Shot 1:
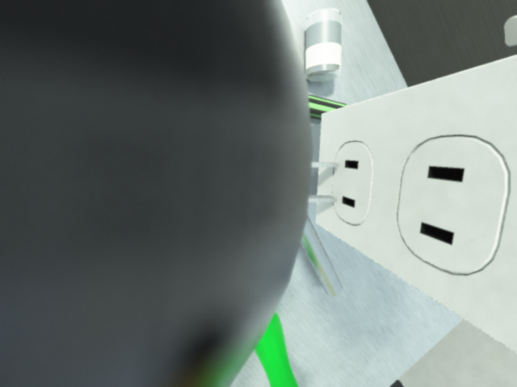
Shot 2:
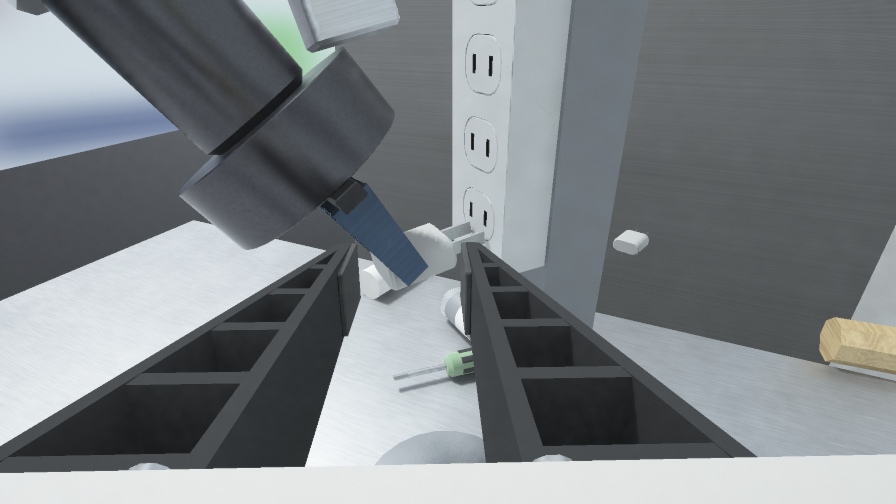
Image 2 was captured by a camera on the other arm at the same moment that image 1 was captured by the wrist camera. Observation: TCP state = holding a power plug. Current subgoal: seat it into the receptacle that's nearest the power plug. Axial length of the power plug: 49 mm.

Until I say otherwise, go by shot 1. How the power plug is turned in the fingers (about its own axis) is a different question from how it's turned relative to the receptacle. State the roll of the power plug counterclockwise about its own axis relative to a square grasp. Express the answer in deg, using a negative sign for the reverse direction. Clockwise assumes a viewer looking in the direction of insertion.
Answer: -10.9
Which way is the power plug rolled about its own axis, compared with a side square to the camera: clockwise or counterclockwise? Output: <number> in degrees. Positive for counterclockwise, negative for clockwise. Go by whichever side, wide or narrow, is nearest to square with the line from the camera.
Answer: -8.0
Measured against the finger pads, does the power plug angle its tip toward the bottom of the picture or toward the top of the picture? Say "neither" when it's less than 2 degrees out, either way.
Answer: neither
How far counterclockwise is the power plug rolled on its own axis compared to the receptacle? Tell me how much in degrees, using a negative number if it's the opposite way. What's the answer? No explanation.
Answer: -0.8
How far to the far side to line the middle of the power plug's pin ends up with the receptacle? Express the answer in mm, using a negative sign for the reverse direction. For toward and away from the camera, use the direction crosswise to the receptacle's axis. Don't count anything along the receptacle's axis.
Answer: -9
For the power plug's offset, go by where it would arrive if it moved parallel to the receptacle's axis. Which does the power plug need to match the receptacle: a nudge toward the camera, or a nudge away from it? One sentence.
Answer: It needs a nudge toward the camera.
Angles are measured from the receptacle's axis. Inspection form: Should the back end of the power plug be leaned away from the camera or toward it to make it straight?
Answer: The back end should be leaned 8.0° toward the camera.
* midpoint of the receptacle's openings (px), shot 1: (349,183)
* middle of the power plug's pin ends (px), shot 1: (334,181)
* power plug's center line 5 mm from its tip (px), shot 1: (321,181)
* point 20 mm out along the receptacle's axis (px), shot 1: (293,184)
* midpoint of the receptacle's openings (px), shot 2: (478,213)
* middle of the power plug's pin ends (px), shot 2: (477,231)
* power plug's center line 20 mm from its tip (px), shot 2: (439,245)
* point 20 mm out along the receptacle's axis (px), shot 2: (439,221)
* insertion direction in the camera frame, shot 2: [0.89, -0.21, 0.41]
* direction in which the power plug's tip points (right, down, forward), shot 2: [0.88, -0.34, 0.34]
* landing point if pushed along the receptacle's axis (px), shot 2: (478,231)
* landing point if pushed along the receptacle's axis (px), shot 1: (336,181)
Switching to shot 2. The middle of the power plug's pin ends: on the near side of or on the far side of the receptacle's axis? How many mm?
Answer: far side, 3 mm
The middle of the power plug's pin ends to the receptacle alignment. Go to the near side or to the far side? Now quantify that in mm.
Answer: near side, 3 mm
